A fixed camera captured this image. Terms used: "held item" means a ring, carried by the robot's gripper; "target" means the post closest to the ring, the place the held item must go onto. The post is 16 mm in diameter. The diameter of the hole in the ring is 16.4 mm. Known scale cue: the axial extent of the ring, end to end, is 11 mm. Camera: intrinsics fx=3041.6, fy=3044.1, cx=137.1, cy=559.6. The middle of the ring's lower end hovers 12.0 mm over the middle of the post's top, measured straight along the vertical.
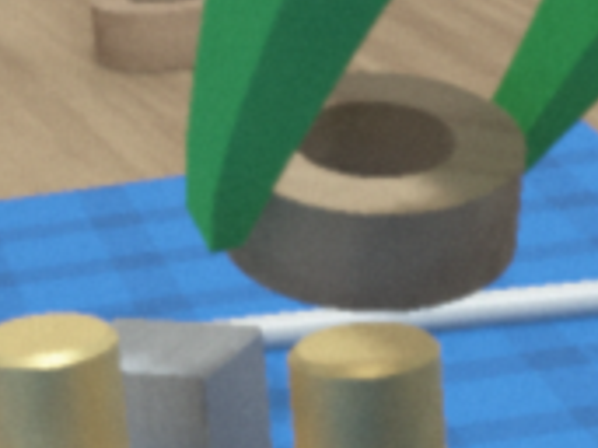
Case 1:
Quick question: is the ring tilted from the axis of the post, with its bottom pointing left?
Yes
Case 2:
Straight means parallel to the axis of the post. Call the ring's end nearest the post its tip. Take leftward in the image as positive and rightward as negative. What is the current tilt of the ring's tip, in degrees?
6°
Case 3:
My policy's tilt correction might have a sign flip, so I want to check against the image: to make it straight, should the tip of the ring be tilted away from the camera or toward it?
The tip should be tilted toward the camera.
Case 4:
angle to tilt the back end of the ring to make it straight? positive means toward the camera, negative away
-13°
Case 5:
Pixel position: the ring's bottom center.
(367, 238)
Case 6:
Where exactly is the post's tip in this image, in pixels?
(363, 343)
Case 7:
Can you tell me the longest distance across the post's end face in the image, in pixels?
135 px
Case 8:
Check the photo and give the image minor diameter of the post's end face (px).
44 px
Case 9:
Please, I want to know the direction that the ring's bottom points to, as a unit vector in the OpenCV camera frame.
[-0.01, 0.81, 0.58]
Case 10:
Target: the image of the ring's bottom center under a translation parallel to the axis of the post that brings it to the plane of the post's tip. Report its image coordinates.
(375, 350)
